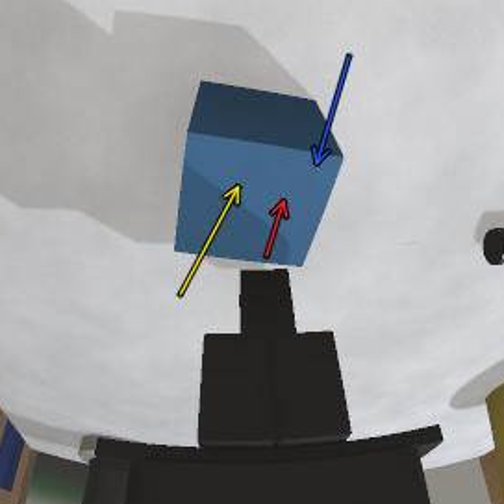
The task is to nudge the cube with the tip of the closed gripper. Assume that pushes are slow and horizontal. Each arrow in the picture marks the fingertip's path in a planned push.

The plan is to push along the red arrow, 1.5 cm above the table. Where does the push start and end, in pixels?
From [266, 256] to [283, 201]

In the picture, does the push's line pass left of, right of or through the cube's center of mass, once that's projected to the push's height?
Right of it

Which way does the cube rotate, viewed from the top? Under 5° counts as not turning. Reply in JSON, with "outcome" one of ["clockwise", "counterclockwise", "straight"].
{"outcome": "counterclockwise"}
